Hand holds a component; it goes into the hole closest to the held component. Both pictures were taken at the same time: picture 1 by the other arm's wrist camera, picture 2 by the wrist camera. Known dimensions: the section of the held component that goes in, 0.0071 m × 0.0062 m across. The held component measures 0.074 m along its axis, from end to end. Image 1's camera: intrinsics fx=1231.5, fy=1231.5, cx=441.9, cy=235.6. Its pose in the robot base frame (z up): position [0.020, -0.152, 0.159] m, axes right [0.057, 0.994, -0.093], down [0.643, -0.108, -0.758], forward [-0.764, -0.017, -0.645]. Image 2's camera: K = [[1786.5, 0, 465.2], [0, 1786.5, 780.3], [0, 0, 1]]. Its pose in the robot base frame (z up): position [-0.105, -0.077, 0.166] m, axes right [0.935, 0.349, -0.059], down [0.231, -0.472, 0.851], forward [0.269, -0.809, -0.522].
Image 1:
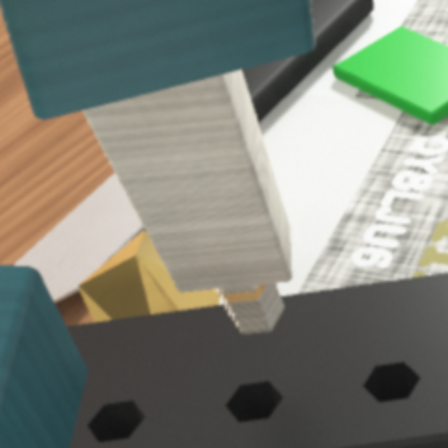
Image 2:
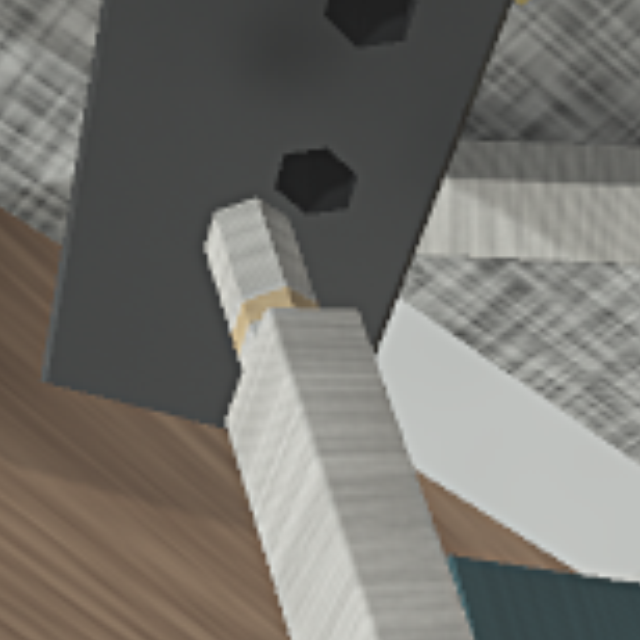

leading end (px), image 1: [256, 311]
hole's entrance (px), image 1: [254, 401]
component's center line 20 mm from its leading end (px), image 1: [225, 235]
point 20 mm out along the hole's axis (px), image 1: [221, 286]
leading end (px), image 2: [245, 229]
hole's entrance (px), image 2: [316, 182]
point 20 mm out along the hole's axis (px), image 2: [290, 352]
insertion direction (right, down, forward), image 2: [0.06, -0.85, 0.52]
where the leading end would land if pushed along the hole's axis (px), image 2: [260, 143]
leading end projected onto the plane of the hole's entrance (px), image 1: [272, 368]
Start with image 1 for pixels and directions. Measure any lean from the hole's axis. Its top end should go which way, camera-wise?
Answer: Away from the camera.
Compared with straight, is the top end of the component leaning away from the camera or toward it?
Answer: Toward
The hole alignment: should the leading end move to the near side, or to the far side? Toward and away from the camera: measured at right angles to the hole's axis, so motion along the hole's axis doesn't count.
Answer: near side
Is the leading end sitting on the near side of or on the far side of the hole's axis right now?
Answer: far side
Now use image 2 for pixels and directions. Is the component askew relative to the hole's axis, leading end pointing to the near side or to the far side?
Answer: near side
